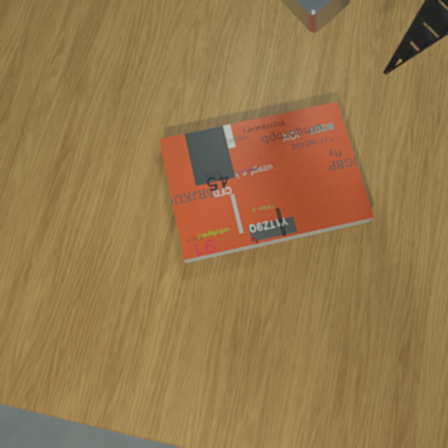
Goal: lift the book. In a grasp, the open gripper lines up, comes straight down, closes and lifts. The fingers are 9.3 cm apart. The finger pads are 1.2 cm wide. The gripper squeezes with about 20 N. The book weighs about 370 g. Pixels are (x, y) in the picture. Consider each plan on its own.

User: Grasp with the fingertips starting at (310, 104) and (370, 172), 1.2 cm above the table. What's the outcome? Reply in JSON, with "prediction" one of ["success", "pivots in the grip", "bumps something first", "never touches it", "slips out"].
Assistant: {"prediction": "slips out"}

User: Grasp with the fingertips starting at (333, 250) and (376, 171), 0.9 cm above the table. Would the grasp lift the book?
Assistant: No.
